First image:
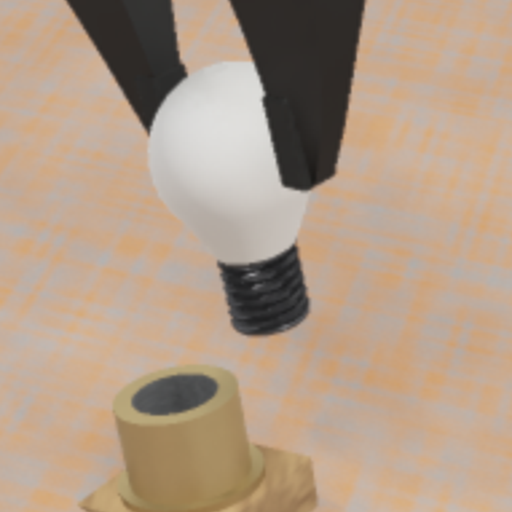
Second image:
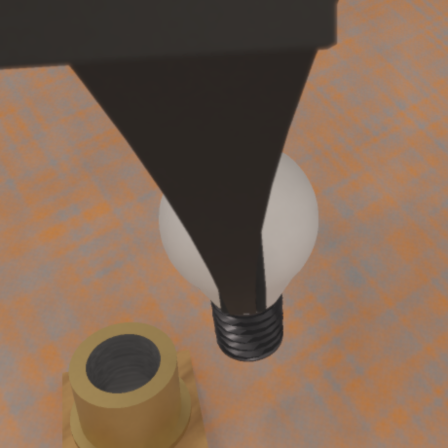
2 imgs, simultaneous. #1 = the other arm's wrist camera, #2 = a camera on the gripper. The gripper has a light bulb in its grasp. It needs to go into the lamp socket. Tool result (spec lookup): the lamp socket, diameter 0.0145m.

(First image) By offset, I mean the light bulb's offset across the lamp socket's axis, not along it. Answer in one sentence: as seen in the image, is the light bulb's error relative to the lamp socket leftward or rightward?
Its error is rightward.
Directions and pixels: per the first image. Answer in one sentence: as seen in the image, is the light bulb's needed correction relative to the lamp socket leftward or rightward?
Its needed correction is leftward.
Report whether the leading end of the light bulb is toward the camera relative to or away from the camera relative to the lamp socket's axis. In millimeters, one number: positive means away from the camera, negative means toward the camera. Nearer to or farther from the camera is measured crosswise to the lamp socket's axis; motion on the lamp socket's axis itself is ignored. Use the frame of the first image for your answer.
18
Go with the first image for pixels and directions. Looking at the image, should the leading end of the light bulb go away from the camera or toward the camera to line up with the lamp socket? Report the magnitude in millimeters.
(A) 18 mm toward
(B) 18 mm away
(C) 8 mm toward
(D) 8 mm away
A
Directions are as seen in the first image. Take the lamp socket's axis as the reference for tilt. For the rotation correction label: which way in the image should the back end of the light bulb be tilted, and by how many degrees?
Right, 2.9°
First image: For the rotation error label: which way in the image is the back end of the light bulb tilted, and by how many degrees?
Left, 2.9°
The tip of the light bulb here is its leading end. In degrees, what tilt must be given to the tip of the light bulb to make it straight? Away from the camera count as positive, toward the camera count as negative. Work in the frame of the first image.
-2.3°
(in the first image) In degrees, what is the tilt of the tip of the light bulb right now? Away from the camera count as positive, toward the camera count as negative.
+2.3°
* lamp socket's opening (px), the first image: x=174, y=394
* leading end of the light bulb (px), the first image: x=271, y=318
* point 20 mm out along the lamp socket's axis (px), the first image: x=152, y=282
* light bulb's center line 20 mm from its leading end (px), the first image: x=247, y=211
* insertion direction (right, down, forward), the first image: [0.23, 0.83, 0.51]
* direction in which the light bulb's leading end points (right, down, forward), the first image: [0.28, 0.80, 0.53]
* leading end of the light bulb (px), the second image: x=250, y=336
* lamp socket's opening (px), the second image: x=123, y=362
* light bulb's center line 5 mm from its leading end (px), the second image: x=248, y=319
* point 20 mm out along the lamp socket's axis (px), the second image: x=111, y=289
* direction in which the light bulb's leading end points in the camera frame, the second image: [0.05, 0.81, 0.58]
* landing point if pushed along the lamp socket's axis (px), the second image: x=250, y=342
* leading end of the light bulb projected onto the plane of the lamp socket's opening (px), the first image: x=273, y=328
